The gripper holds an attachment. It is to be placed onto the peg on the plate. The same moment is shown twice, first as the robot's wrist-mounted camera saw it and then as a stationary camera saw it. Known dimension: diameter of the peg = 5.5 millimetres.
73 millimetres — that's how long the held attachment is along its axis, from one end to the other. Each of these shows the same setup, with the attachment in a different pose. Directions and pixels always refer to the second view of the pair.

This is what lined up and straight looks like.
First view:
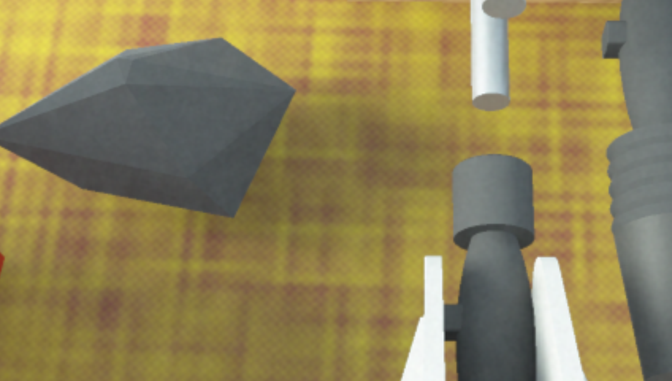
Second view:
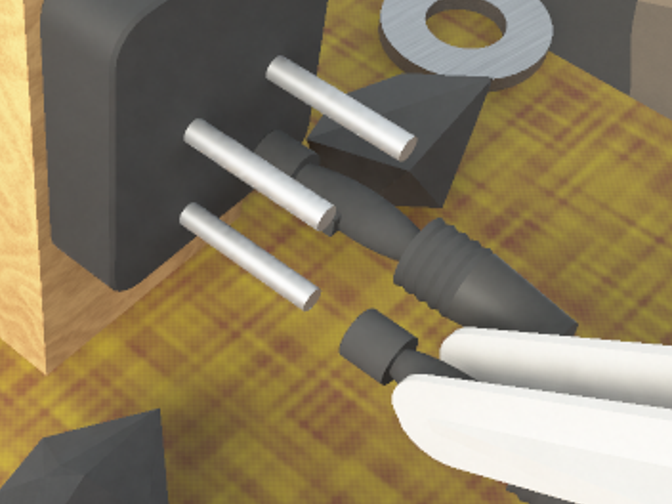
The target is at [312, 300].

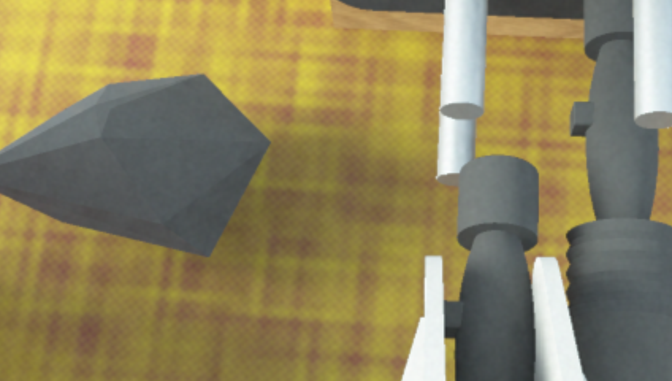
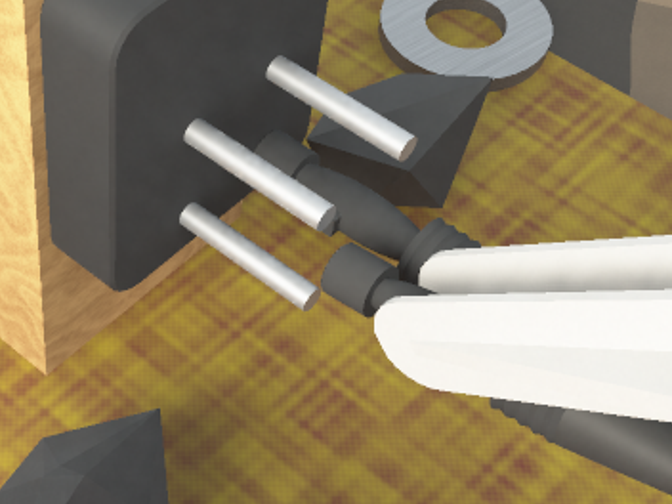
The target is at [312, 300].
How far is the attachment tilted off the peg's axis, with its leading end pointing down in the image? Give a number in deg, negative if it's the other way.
4

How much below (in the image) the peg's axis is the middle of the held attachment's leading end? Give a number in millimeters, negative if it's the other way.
-8.1

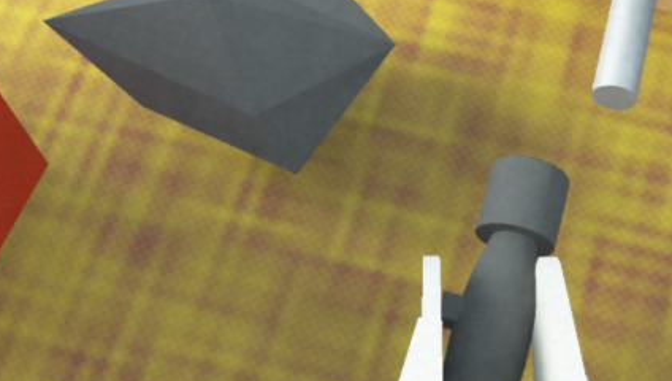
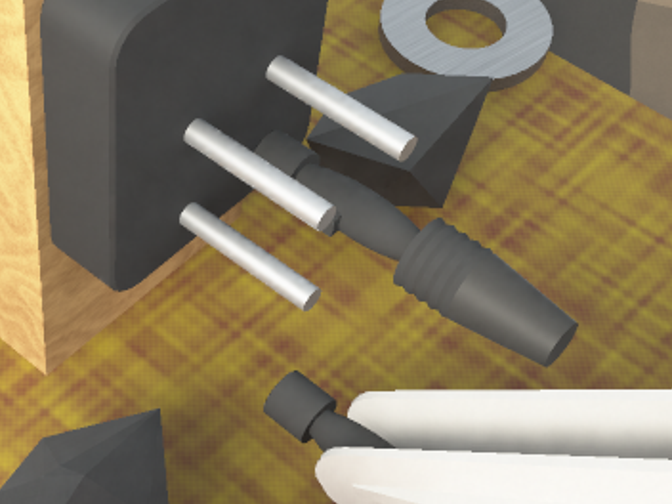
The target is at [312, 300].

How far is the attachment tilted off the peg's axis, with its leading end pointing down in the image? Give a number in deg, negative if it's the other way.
-1

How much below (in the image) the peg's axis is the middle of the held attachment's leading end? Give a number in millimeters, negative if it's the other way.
18.5

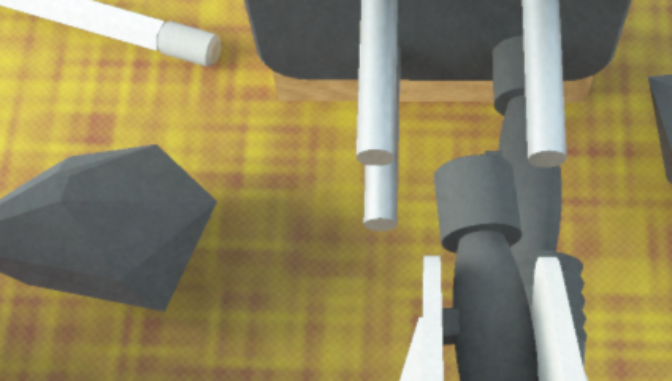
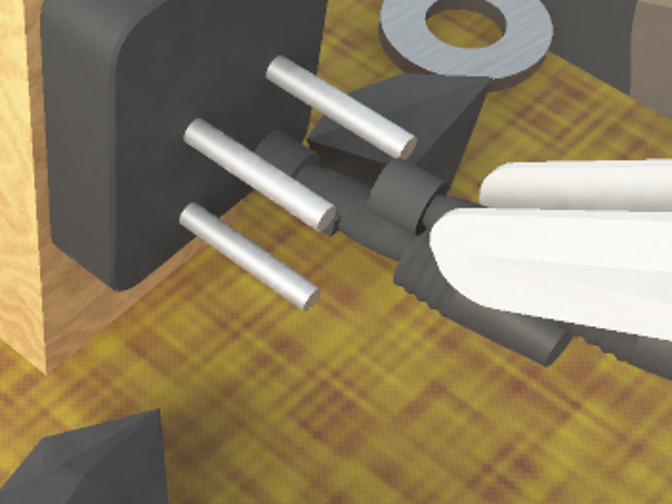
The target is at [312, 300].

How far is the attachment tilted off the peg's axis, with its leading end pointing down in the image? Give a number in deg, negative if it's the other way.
5

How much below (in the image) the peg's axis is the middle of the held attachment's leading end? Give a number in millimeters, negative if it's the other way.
-25.7

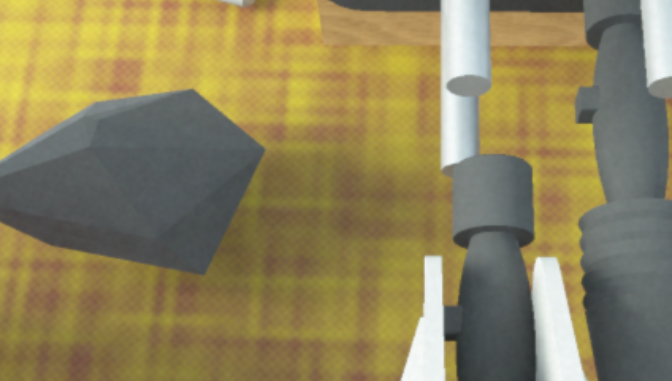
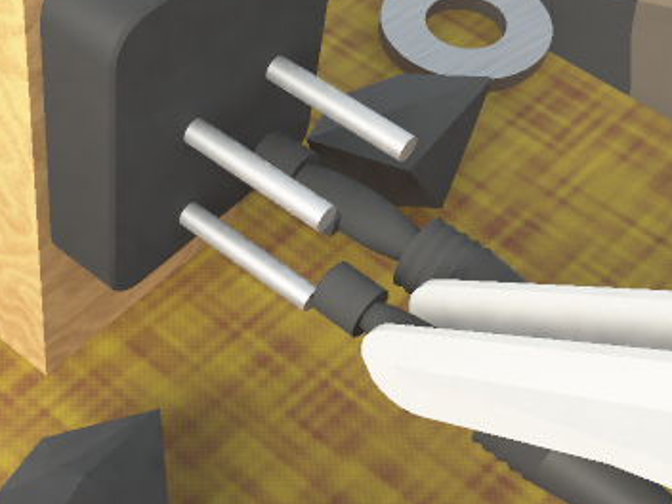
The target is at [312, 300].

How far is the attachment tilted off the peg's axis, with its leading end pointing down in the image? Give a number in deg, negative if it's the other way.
-1

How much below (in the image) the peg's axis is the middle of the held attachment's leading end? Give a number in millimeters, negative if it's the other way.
-4.4

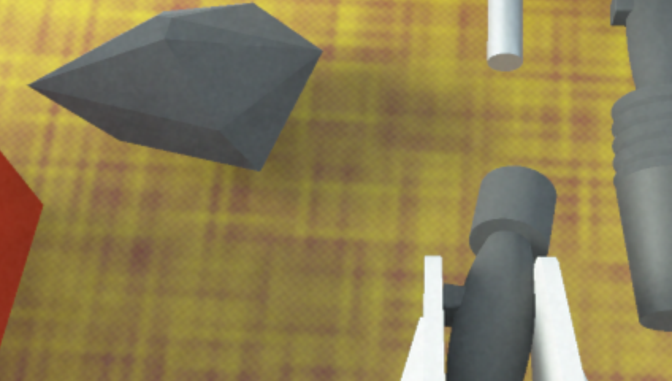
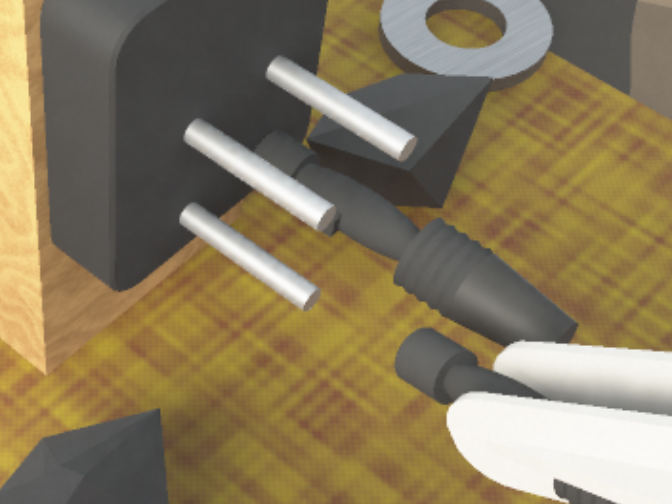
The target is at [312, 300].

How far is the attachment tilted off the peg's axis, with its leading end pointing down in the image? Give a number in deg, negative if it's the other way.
3

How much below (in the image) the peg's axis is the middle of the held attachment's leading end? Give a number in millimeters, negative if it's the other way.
-3.0
